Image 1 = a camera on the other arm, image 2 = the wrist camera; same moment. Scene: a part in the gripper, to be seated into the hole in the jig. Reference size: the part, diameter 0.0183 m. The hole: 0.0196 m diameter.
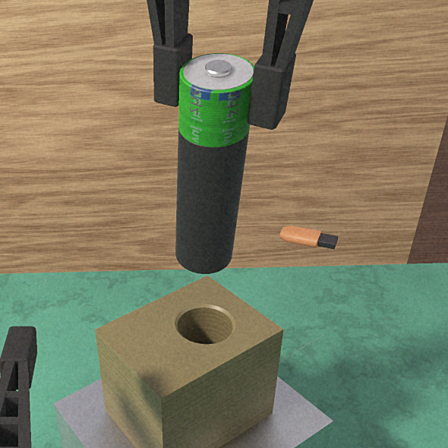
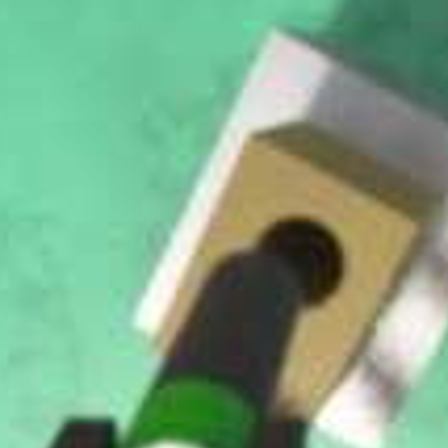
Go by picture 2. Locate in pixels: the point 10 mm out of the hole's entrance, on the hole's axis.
(286, 272)
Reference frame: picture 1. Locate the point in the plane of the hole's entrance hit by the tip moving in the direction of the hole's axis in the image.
(202, 323)
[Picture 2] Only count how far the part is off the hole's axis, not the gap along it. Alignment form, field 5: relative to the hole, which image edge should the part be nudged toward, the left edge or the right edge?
Right edge
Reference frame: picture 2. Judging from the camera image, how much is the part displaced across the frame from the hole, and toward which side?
1 mm toward the left
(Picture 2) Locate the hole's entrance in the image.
(298, 262)
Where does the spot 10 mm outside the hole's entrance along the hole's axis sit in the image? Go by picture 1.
(205, 301)
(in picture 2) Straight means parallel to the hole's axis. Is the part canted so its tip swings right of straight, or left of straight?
Left
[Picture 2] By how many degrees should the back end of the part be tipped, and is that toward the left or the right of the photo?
6.7°, toward the left.
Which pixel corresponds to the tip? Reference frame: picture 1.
(203, 253)
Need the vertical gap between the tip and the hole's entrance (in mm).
30 mm
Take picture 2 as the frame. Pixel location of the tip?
(252, 295)
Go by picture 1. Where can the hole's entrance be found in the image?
(204, 323)
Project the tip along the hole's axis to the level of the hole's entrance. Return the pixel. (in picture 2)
(294, 263)
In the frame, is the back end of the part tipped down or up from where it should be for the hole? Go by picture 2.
down
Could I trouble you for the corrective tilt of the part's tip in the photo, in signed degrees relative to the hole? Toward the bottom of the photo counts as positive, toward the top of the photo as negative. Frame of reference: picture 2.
+11.0°
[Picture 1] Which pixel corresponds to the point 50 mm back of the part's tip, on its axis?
(213, 123)
